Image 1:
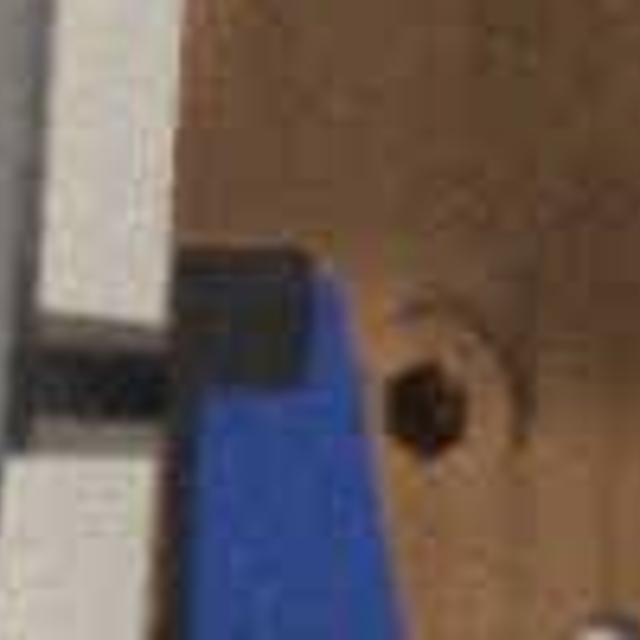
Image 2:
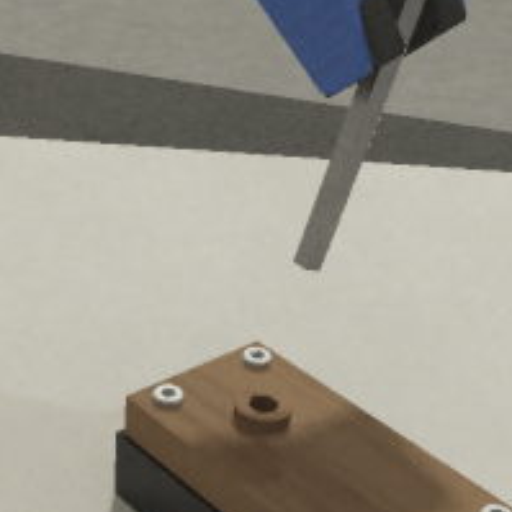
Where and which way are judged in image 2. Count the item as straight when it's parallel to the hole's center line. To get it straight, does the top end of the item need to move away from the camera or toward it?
Toward
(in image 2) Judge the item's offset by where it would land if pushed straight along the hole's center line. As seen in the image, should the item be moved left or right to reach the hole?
Left
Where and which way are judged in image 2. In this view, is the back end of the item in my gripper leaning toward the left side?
No
